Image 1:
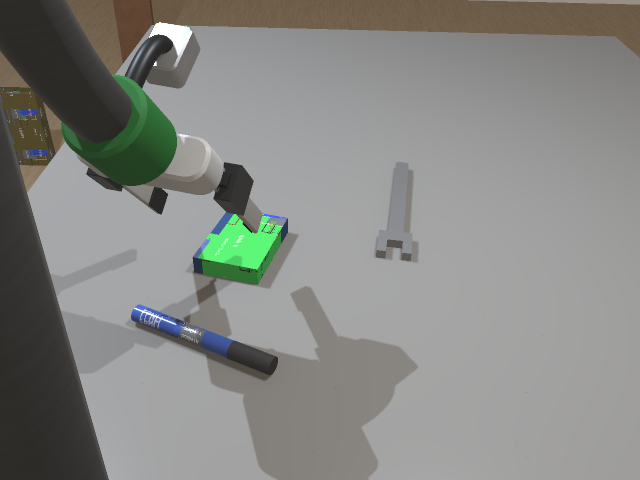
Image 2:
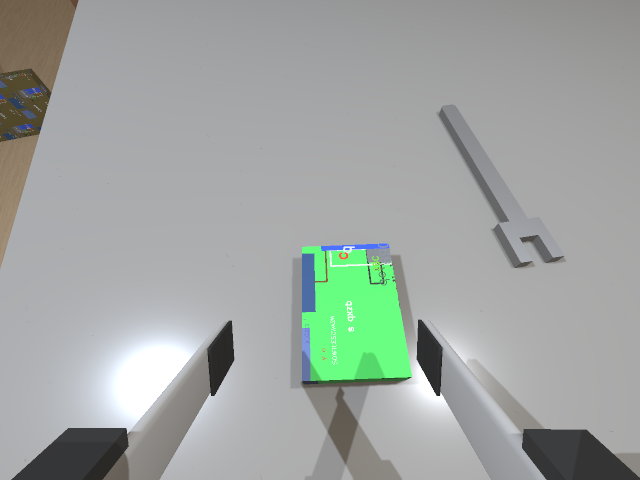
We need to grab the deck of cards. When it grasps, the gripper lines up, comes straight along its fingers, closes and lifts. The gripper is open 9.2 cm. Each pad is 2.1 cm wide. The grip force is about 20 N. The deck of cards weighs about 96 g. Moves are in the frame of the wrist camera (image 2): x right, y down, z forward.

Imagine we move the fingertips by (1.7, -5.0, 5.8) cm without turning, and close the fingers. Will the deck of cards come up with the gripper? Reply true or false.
false
